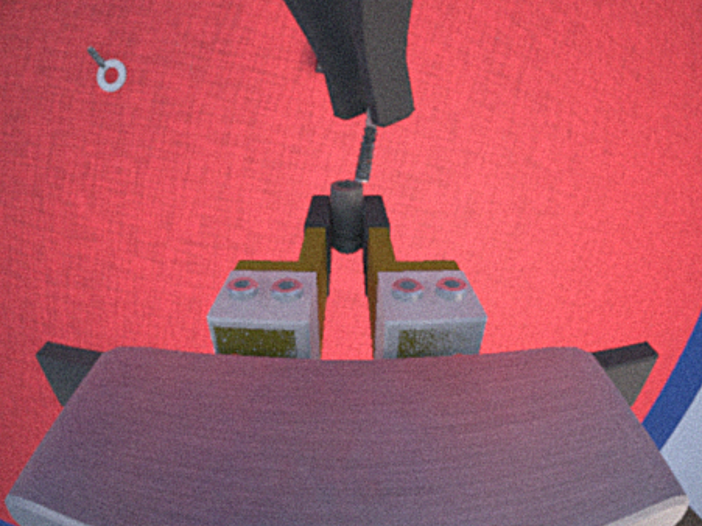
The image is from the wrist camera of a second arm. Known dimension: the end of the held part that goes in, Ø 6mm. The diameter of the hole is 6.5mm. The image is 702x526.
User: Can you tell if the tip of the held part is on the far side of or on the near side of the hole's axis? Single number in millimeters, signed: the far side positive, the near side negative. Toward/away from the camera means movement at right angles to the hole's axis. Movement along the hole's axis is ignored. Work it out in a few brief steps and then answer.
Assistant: Leading end at (361, 180), hole at (346, 185)
Gap along the axis ≈ 0.9 mm
Pushed straight in, it lands at (361, 182)
Its miss has a component of 2.0 px to the far side
Scale that way ≈ 1.07 px/mm
Offset = 2.0 / 1.07 = 1.9 mm
=> 1.9
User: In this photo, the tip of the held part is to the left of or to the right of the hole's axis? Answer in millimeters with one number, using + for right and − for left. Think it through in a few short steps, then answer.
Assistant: Leading end at (361, 180), hole at (346, 185)
Gap along the axis ≈ 0.9 mm
Pushed straight in, it lands at (361, 182)
Its miss has a component of 14.8 px right
Scale that way ≈ 2.98 px/mm
Offset = 14.8 / 2.98 = 5.0 mm
=> 5.0
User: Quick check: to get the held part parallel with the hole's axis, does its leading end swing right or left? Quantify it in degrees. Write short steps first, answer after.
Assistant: Leading end at (361, 180)
10 mm back along its center line: (366, 151)
If it were straight, that would be at (361, 152)
The difference has a component of 5.3 px right
At about 3.03 px/mm, that's 5.3 / 3.03 = 1.7 mm
Its rear end leans asin(1.7 / 10) = 10° that way, so its leading end points left
=> Right, 10°
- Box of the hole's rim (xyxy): [337, 181, 356, 188]
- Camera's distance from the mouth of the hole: 12.9 cm
